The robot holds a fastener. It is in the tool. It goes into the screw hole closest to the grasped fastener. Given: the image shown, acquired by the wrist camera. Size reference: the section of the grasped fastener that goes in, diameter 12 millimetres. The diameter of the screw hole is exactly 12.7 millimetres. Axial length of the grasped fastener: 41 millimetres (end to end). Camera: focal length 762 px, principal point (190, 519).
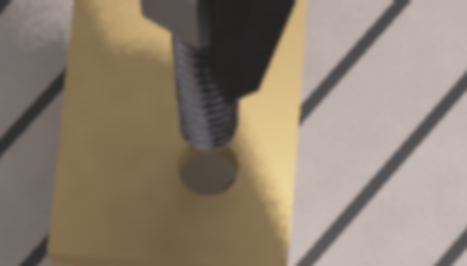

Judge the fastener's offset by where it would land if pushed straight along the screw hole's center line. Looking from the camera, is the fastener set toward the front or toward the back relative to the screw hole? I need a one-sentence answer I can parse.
It is set toward the back.
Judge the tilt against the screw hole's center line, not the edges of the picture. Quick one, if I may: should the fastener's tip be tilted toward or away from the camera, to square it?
Away
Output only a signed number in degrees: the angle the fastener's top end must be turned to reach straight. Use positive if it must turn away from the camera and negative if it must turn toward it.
-4
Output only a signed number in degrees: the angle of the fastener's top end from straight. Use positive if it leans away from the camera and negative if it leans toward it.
4
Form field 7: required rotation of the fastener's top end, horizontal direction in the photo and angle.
Right, 2°
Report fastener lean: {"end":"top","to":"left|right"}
{"end":"top","to":"left"}
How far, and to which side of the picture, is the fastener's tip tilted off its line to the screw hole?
2° to the right
